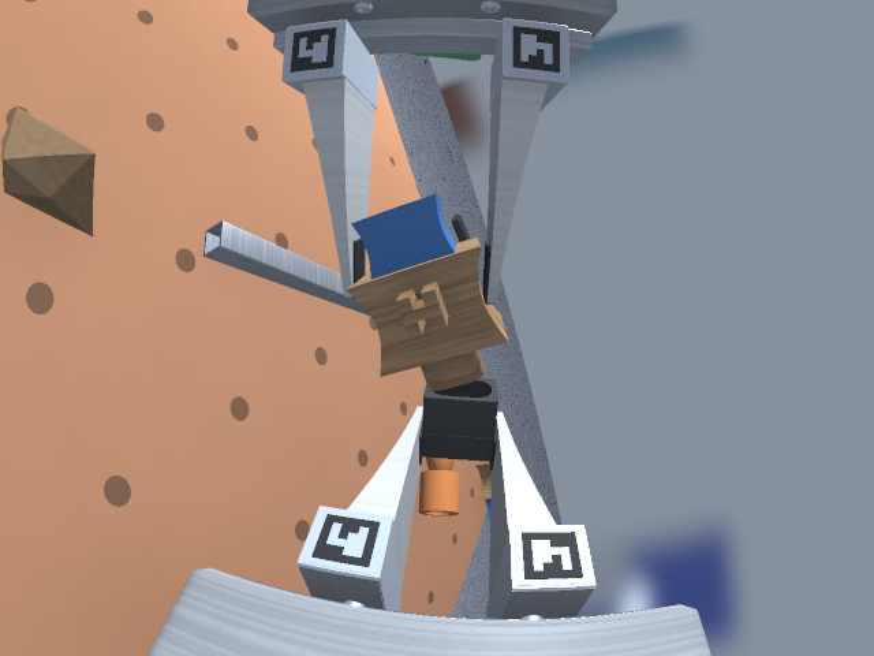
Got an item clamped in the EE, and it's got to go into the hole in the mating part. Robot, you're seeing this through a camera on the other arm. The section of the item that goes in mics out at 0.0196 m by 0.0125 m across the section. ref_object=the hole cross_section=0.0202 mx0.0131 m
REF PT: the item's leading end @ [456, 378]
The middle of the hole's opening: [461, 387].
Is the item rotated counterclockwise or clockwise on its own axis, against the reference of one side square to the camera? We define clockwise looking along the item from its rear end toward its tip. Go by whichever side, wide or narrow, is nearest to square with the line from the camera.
clockwise
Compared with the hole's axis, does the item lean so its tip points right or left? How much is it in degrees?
right, 20°
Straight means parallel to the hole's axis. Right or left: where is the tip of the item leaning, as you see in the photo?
right
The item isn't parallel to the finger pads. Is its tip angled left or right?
right
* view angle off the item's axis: 66°
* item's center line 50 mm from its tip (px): [407, 233]
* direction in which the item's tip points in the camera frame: [0.31, 0.91, 0.27]
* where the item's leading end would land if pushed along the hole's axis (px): [456, 387]
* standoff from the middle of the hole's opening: 3.4 mm
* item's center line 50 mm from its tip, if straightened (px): [464, 225]
